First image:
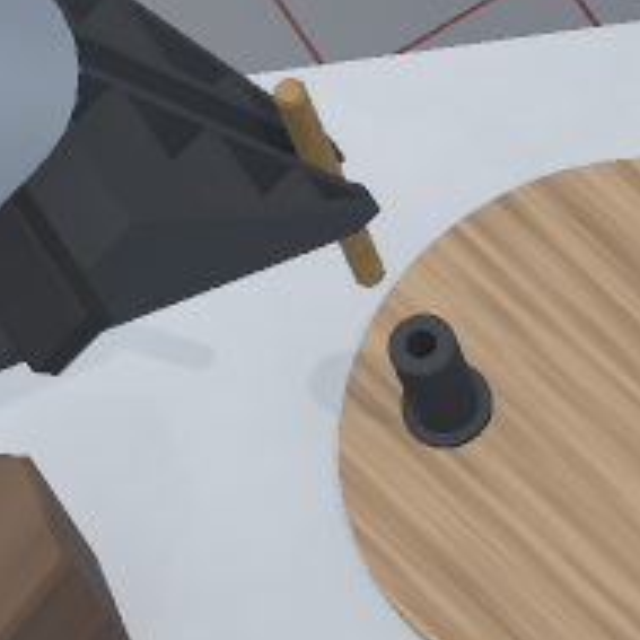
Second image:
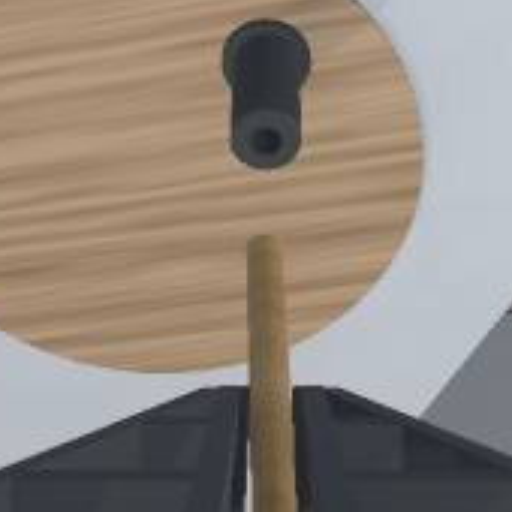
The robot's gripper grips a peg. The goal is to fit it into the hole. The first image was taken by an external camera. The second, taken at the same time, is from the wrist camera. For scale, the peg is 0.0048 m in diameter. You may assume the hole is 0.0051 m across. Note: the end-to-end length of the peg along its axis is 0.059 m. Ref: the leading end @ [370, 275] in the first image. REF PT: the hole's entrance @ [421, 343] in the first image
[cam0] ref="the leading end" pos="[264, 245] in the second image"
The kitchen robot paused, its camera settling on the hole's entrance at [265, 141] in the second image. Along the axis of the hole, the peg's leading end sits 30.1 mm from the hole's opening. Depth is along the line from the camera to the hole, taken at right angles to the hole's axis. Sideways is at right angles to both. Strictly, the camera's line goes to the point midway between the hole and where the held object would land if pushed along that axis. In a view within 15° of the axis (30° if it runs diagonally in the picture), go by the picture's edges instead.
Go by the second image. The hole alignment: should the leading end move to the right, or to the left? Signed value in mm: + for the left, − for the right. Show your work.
Leading end at [264, 245], hole at [265, 141]
Gap along the axis ≈ 30.1 mm
Pushed straight in, it lands at [265, 123]
Its miss has a component of 0.8 px to the left
Scale that way ≈ 6.63 px/mm
Offset = 0.8 / 6.63 = 0.1 mm
Answer: -0.1

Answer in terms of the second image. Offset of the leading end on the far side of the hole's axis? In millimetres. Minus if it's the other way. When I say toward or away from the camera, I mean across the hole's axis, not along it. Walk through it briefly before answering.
The second image: leading end at [264, 245], hole at [265, 141]
The first image: leading end at [370, 275], hole at [421, 343]
Let g be the gap along the axis, d the offset away from the second image's camera, and s the offset to the right in the second image
s ≈ -0.1 mm
In the second image it looks 13.7 mm out along the axis: 0.54 g + 0.84 d = 13.7
In the first image it looks -3.0 mm across the axis (right is positive): 0.98 d - 0.18 s = -3.0
Solving: g = 30.2 mm, d = -3.1 mm
Answer: -3.1
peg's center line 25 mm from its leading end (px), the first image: [337, 200]
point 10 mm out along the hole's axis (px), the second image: [265, 178]
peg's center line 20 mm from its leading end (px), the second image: [268, 348]
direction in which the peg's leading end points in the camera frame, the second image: [-0.03, -0.59, 0.81]
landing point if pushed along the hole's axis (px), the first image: [404, 354]

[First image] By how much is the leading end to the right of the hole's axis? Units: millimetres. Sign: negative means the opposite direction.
-3.0

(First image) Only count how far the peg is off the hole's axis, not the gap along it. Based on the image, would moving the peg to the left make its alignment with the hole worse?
Yes
